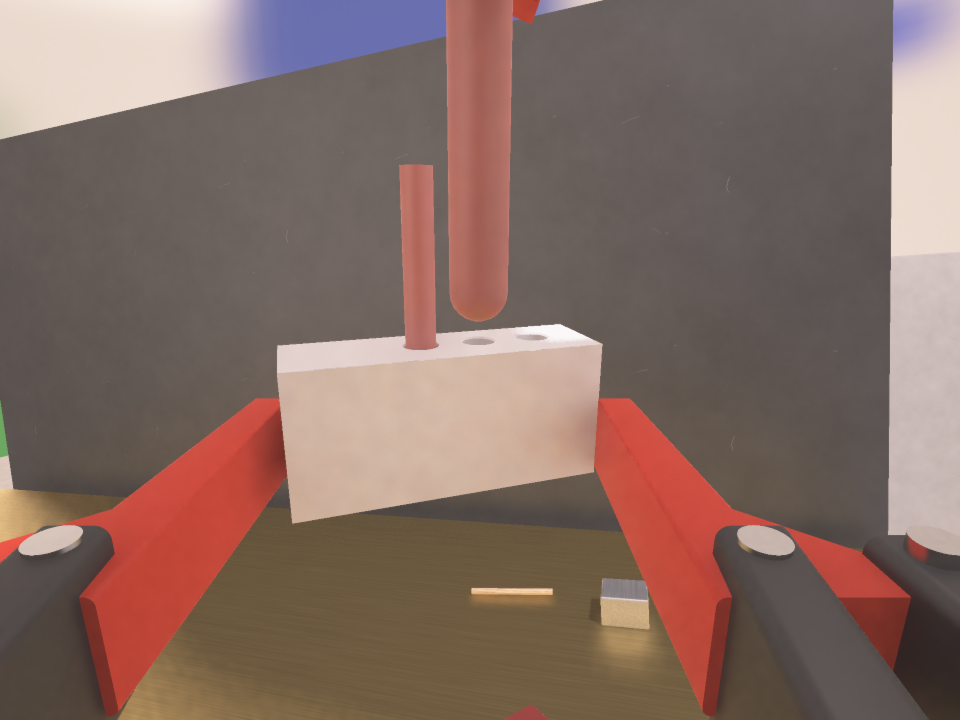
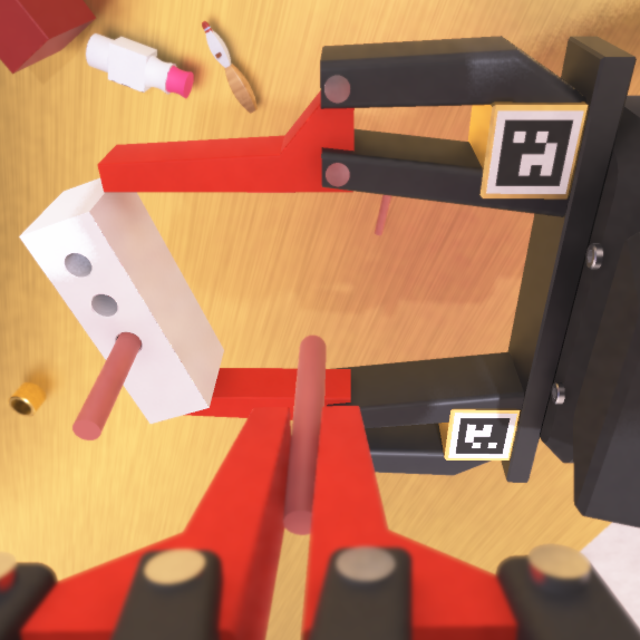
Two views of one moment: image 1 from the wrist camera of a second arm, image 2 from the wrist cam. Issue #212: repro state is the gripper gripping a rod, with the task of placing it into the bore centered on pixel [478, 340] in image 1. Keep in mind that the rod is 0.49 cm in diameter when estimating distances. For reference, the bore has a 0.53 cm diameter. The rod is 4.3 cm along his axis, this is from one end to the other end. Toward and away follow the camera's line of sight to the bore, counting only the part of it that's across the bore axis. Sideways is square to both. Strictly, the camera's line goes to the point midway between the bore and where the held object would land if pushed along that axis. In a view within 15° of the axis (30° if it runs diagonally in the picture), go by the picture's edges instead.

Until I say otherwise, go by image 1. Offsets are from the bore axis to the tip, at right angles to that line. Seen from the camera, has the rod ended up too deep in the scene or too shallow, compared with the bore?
Too shallow
